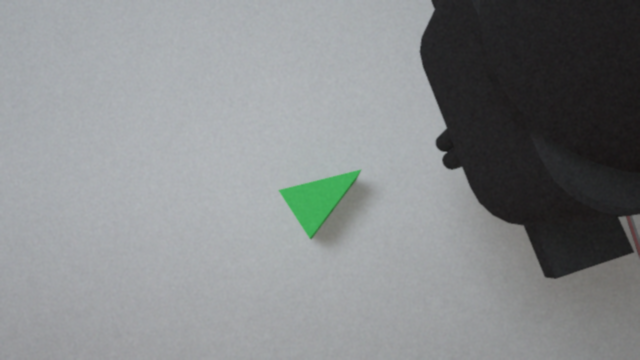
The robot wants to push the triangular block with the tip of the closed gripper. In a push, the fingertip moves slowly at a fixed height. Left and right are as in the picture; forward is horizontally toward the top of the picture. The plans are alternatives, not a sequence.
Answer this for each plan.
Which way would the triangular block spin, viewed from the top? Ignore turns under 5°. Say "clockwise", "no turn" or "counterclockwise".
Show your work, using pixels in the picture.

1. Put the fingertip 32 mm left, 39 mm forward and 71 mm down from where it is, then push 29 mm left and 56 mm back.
Center of mass: (317, 202)
Path: (365, 119) to (321, 205)
Looking along the push, its line passes 3 mm left of the center of mass.
The fingertip meets that side 41° from head-on, so it slides along it, and the force ends up left of the center of mass.
That turns it clockwise.
Answer: clockwise

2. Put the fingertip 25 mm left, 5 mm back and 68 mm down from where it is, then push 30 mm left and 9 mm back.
Center of mass: (317, 202)
Path: (378, 184) to (330, 199)
The line of the push goes through the center of mass.
The fingertip meets that side 54° from head-on, so it slides along it, and the force ends up right of the center of mass.
That turns it counterclockwise.
Answer: counterclockwise

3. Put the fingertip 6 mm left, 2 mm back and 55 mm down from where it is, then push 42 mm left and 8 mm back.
Center of mass: (317, 202)
Path: (414, 177) to (342, 190)
Looking along the push, its line passes 3 mm right of the center of mass.
The fingertip meets that side 47° from head-on, so it slides along it, and the force ends up right of the center of mass.
That turns it counterclockwise.
Answer: counterclockwise

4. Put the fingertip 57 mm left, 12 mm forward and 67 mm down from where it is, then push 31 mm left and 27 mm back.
Center of mass: (317, 202)
Path: (327, 158) to (277, 200)
Looking along the push, its line passes 17 mm right of the center of mass.
Pushing on the right turns it counterclockwise.
Answer: counterclockwise

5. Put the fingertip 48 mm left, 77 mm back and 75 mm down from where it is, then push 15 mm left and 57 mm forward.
Center of mass: (317, 202)
Path: (343, 305) to (318, 211)
The line of the push goes through the center of mass.
The fingertip meets that side 39° from head-on, so it slides along it, and the force ends up left of the center of mass.
That turns it clockwise.
Answer: clockwise
